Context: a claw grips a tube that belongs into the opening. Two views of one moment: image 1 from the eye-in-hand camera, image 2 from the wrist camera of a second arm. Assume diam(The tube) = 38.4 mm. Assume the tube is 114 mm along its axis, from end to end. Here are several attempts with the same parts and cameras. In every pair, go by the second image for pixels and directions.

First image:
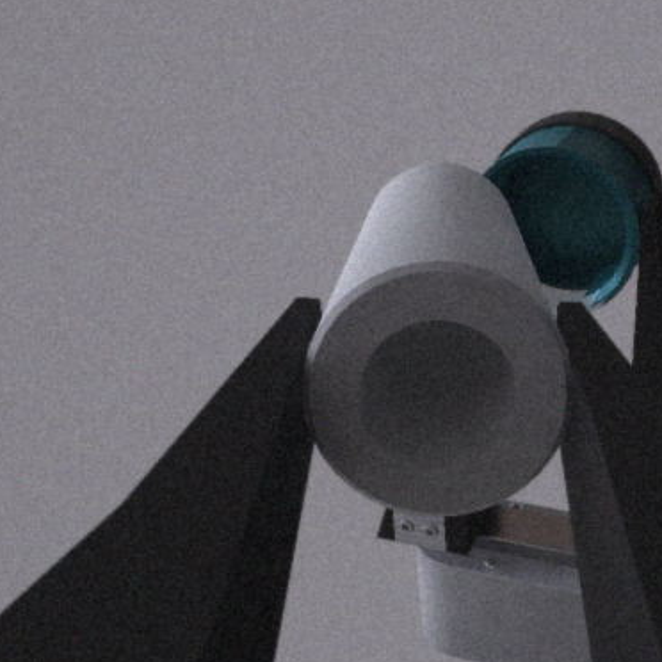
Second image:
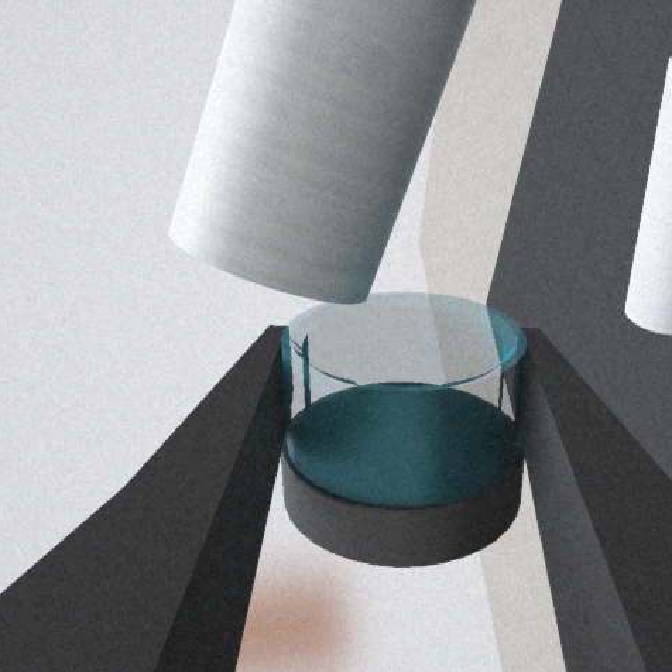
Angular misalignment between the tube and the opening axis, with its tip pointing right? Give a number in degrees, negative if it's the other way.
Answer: -20
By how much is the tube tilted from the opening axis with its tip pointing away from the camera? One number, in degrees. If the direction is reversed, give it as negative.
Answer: -7
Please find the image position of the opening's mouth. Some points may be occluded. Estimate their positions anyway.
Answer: [404, 334]
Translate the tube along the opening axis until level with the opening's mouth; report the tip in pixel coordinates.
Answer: [275, 329]

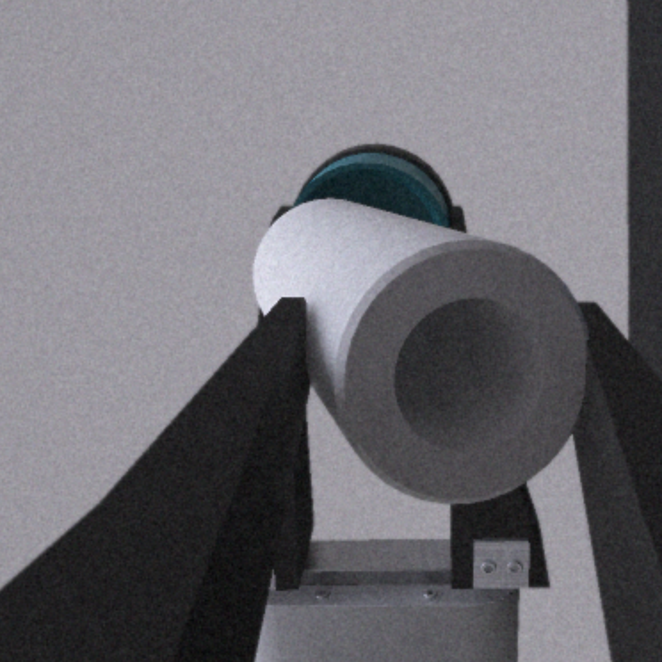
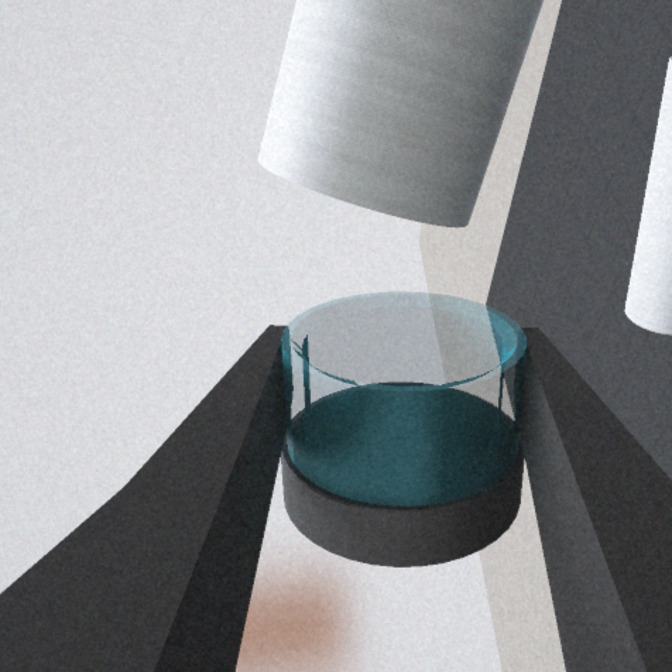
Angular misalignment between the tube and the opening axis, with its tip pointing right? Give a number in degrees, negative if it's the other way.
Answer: -17
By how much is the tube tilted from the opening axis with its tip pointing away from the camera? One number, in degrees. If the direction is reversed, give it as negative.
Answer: -6
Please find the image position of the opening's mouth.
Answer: [404, 334]
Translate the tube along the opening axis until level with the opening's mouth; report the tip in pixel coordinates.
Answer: [366, 336]
